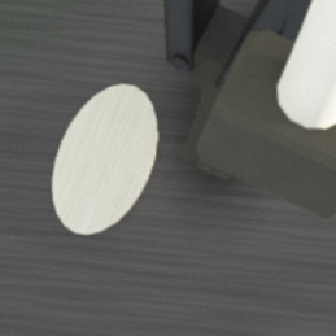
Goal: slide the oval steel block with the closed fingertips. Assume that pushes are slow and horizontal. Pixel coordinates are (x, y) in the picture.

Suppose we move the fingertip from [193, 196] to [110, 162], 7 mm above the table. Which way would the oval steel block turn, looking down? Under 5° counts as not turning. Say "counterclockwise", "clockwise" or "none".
none

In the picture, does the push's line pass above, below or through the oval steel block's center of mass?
Through it

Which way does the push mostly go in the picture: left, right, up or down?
left
